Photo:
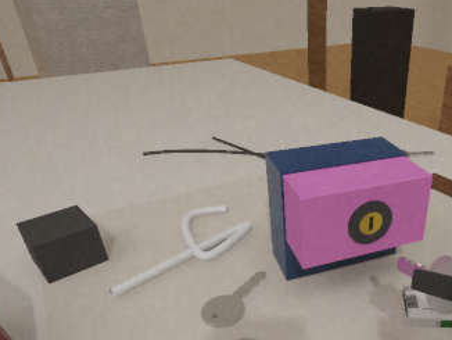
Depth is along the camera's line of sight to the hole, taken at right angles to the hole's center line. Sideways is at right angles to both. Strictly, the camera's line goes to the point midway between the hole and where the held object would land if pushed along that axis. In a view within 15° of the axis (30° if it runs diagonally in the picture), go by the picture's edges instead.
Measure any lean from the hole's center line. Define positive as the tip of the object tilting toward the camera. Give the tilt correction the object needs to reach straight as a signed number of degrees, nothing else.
18
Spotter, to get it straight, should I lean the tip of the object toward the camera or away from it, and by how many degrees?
Toward the camera, 18°
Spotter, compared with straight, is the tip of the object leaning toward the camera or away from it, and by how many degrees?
Away from the camera, 18°
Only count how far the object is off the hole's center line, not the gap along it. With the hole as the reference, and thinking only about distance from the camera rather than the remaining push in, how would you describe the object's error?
Further from the camera than the target
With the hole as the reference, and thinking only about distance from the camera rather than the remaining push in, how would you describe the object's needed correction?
Closer to the camera
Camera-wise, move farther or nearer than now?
Nearer
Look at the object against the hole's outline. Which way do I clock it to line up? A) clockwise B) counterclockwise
B
